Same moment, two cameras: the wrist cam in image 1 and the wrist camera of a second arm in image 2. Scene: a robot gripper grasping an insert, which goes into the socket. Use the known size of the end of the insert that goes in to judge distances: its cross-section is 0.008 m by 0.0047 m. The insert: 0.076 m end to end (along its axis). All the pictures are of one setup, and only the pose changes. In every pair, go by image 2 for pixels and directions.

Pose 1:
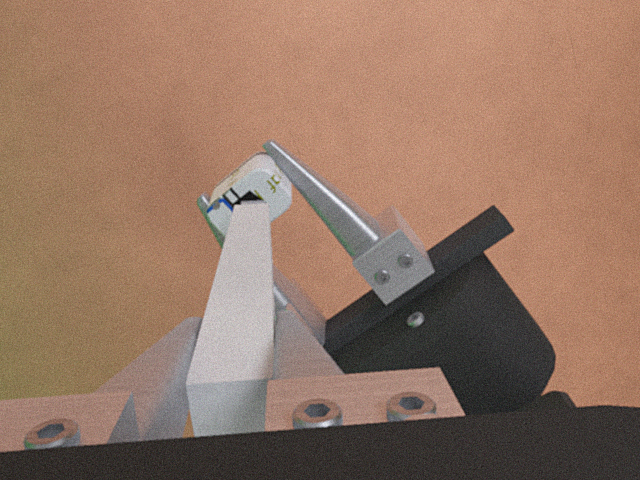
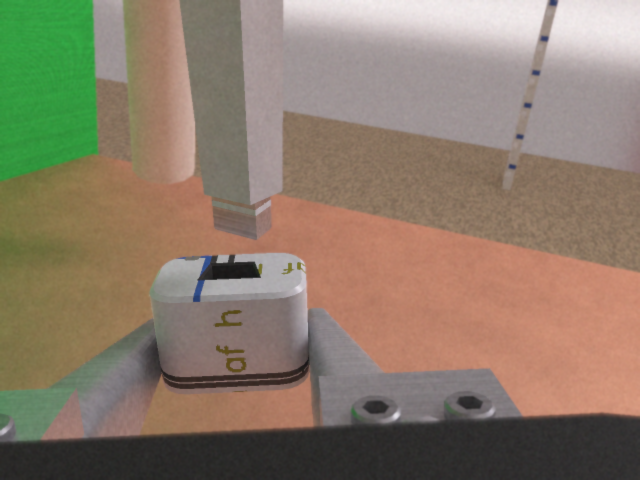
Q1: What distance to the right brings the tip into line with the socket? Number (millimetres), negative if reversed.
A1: -3
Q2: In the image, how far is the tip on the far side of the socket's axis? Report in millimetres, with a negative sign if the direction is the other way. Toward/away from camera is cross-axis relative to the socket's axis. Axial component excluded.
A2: 0
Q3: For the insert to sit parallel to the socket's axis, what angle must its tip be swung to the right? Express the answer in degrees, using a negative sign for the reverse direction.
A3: 0.9
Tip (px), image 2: (245, 229)
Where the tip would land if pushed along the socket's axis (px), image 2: (248, 270)

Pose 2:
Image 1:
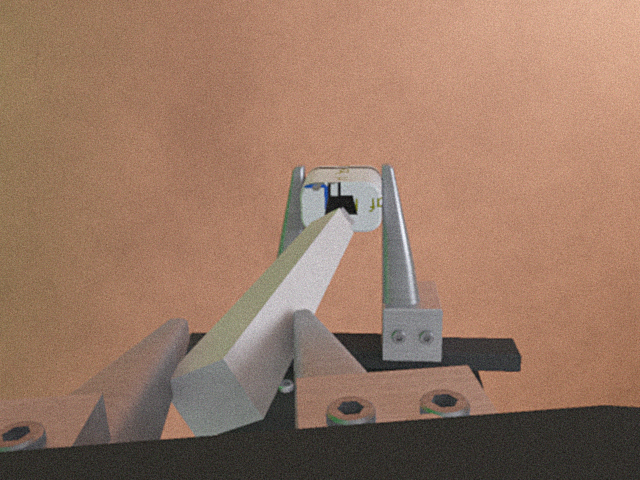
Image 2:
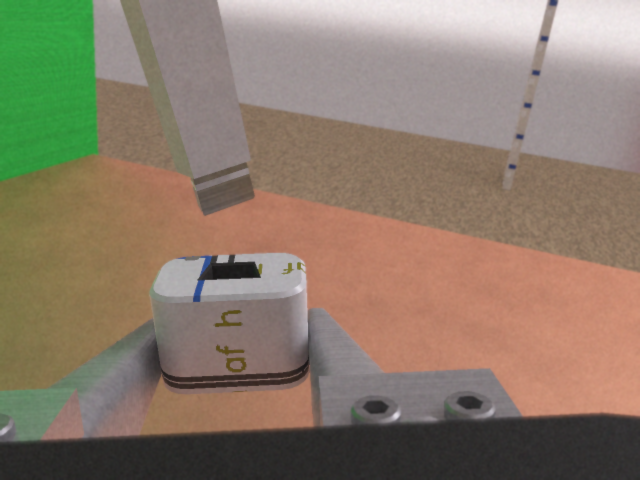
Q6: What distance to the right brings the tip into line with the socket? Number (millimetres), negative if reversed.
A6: 0
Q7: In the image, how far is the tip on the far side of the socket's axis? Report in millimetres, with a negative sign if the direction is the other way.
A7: 0
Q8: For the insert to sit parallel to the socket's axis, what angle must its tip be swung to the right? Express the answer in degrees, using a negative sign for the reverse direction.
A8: -9.6
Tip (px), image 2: (223, 204)
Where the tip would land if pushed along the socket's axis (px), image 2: (229, 270)

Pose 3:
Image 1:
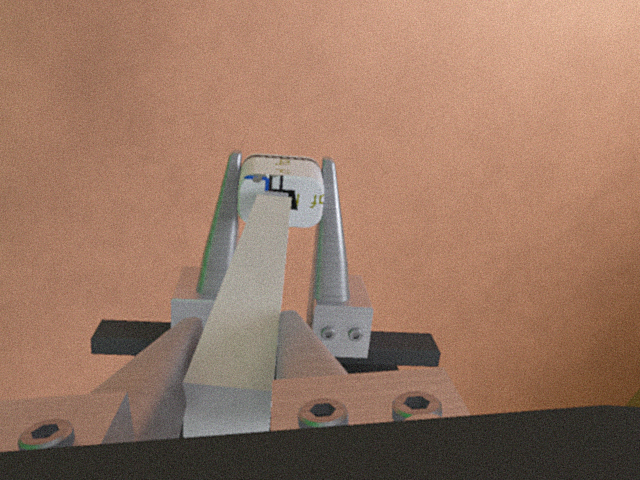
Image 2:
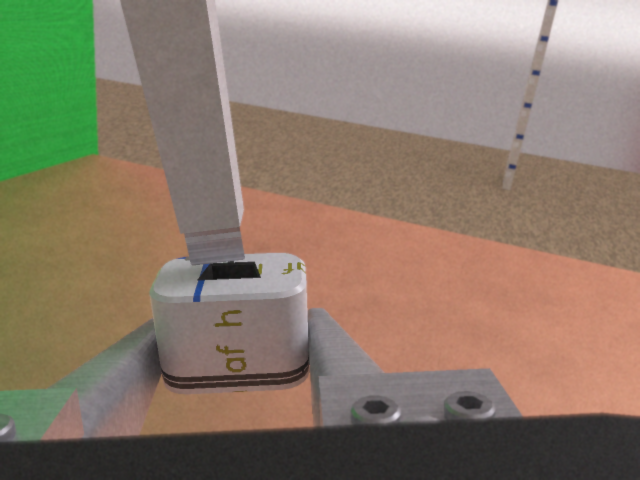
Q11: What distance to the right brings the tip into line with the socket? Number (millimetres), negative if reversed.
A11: 1
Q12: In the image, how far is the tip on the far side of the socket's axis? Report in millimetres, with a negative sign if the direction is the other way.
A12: 1
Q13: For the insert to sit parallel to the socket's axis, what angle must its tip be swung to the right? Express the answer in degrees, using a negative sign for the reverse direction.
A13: -4.9
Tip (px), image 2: (220, 256)
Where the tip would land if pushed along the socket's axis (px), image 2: (221, 269)

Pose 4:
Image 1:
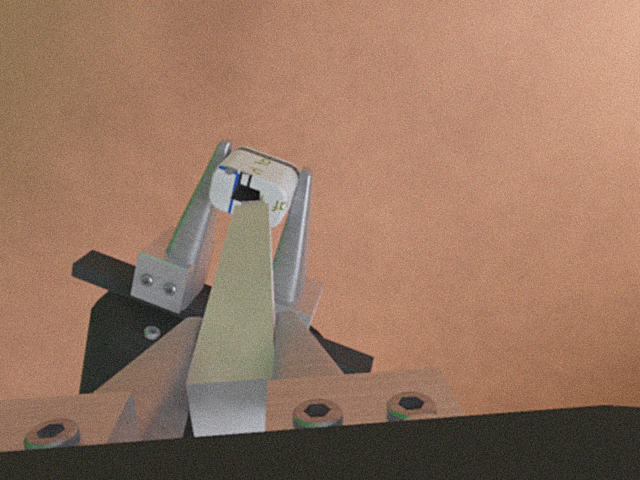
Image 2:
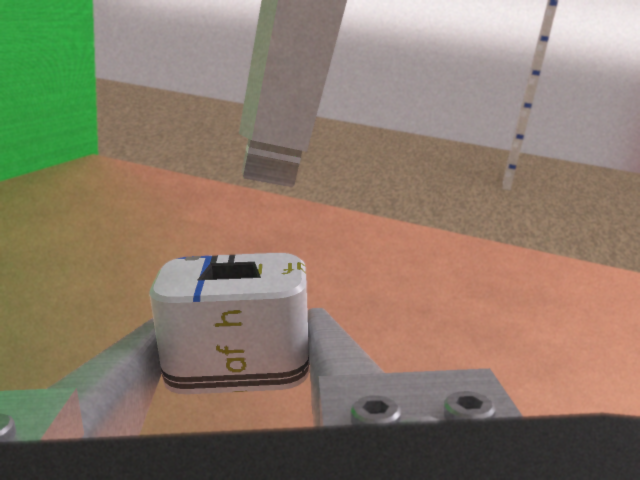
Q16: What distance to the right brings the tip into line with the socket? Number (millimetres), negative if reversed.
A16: -6
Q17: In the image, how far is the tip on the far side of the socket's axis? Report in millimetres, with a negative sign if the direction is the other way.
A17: 4
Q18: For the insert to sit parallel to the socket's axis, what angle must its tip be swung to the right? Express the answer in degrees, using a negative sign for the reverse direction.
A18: 16.0
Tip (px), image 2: (264, 180)
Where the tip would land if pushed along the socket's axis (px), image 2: (268, 257)

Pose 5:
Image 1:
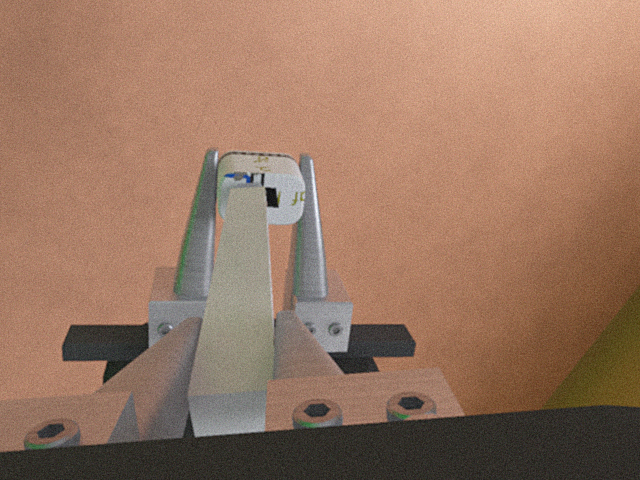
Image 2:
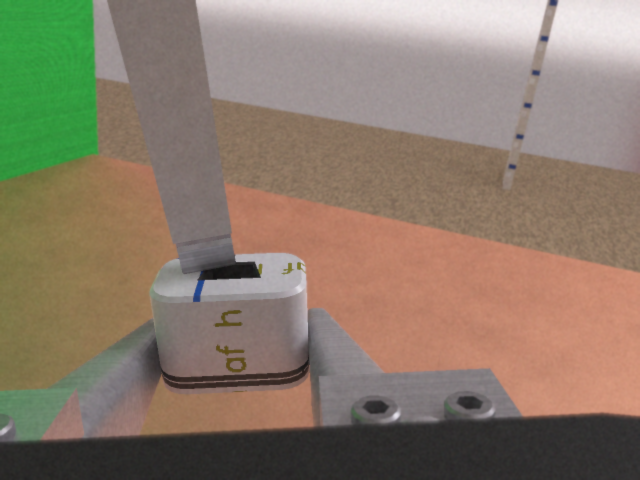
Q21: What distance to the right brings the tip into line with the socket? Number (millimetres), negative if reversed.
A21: 3
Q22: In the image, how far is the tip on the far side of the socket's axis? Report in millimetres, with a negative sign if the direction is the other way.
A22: 2
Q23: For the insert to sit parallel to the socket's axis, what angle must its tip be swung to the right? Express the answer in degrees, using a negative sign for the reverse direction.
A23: -5.1
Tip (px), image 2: (209, 263)
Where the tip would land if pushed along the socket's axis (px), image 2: (209, 266)

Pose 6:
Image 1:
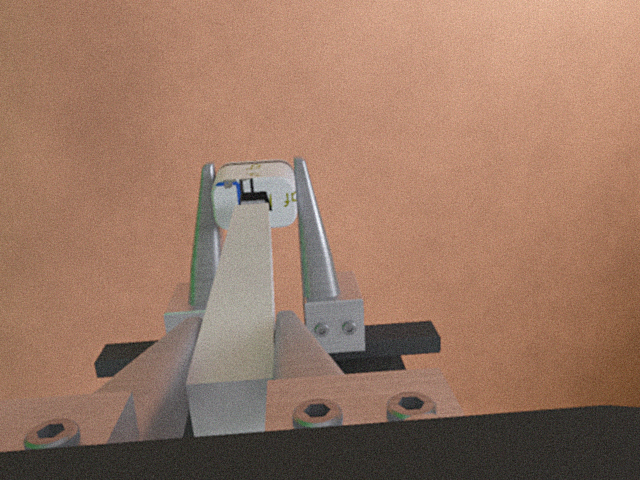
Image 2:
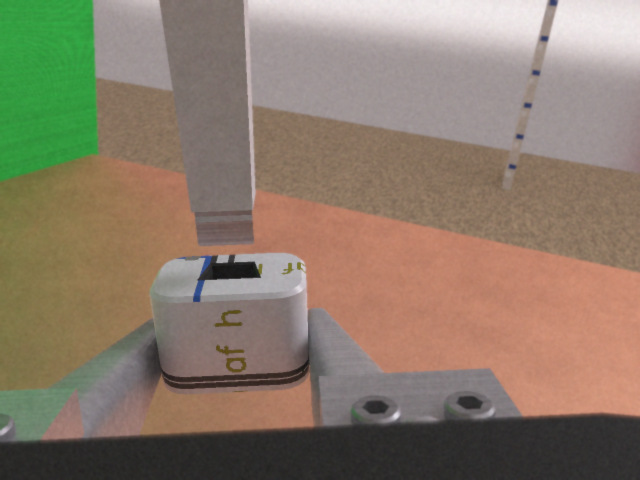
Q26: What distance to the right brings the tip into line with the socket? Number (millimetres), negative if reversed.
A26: 0
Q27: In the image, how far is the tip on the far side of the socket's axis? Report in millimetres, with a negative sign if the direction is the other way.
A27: 0
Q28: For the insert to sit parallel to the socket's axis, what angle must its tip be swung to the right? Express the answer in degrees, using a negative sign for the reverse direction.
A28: 0.0
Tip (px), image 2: (227, 239)
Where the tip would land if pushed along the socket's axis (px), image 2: (230, 270)
